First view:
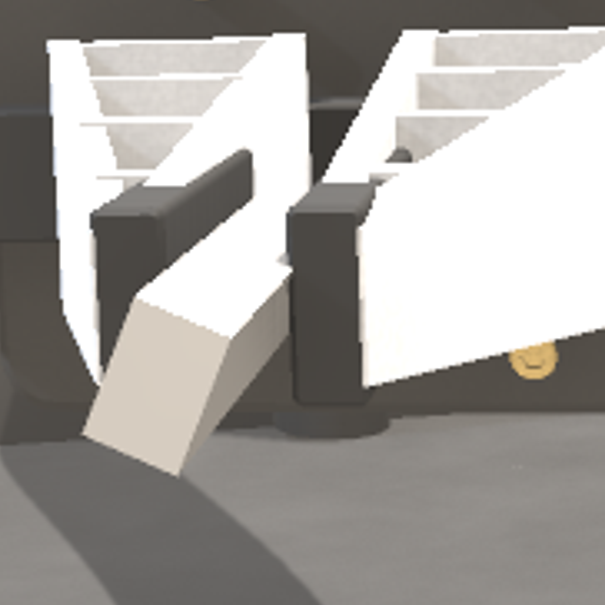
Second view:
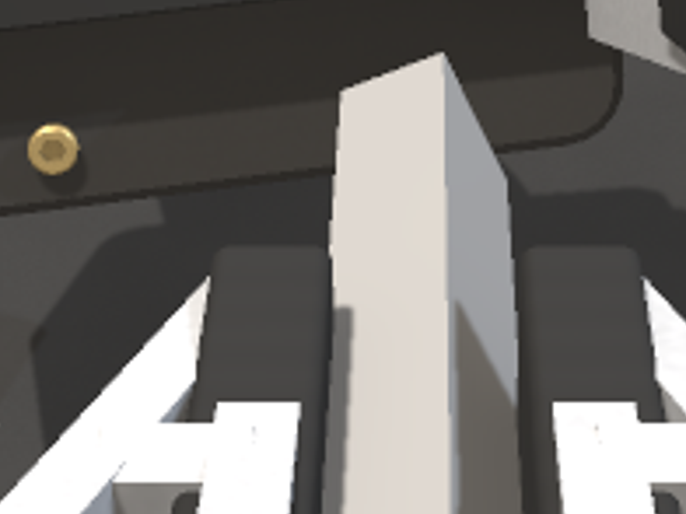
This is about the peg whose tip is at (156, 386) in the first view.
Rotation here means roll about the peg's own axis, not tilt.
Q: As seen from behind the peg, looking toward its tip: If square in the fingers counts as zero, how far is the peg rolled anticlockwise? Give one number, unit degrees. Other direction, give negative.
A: 24
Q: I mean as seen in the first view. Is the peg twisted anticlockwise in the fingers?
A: no
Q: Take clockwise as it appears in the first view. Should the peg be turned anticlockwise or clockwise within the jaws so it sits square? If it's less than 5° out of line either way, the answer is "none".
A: anticlockwise
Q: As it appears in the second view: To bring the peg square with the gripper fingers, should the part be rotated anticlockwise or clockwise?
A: clockwise
